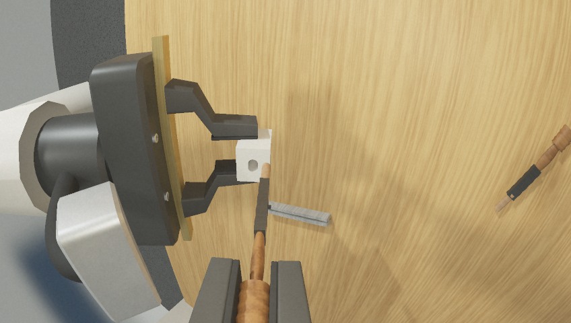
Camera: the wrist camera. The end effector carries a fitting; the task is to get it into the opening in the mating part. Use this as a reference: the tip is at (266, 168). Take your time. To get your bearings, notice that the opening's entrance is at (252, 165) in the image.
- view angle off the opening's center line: 31 deg
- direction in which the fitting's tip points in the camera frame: [0.00, -0.51, 0.86]
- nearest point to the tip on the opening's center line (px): (251, 171)
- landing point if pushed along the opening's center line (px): (266, 162)
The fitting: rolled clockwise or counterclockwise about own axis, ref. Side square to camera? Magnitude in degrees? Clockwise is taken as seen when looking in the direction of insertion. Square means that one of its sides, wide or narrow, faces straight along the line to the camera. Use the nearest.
counterclockwise, 4 deg
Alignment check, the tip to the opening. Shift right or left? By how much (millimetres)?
left, 6.6 mm
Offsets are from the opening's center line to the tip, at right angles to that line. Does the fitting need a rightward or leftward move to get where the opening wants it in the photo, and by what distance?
Leftward, 6.6 mm
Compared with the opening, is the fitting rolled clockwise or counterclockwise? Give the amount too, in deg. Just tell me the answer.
counterclockwise, 1 deg
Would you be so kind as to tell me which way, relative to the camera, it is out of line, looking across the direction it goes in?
Toward the camera
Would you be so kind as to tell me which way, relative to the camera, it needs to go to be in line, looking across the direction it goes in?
Away from the camera
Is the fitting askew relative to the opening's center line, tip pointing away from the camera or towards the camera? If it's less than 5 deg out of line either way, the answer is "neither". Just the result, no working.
neither
